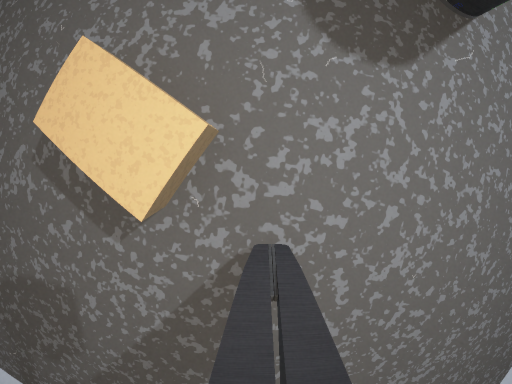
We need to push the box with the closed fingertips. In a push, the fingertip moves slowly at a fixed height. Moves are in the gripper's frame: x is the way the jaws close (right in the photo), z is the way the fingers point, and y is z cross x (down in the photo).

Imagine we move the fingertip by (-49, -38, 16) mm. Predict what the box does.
It slides along with almost no turn.

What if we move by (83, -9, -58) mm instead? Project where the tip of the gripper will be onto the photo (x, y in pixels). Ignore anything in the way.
(464, 313)

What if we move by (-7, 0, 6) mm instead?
(257, 238)
